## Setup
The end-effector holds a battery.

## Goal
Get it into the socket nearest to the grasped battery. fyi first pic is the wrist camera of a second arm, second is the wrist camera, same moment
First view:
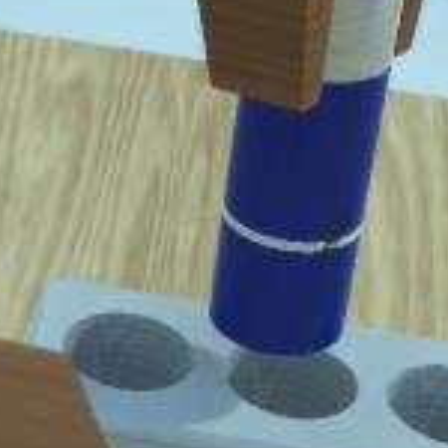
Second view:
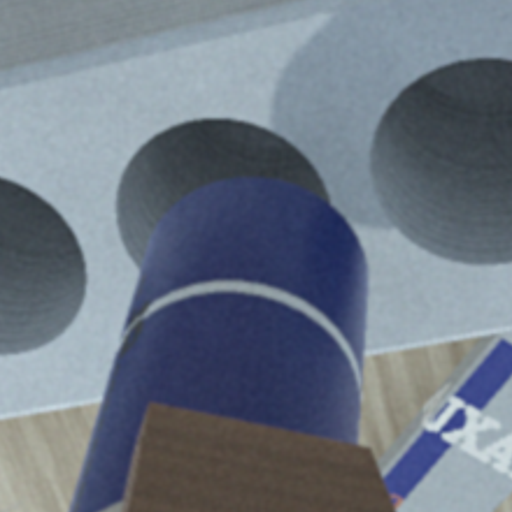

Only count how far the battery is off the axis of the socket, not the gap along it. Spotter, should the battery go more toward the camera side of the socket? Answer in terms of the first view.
Yes

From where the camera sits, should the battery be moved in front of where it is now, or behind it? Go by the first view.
in front

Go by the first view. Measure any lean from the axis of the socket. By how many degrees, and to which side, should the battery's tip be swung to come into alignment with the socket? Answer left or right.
2 degrees, left

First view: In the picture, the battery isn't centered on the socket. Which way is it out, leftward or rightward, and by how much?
Leftward, 4 mm

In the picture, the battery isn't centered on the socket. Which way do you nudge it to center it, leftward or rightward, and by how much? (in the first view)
Rightward, 4 mm

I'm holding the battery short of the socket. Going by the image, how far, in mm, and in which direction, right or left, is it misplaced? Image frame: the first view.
4 mm, left
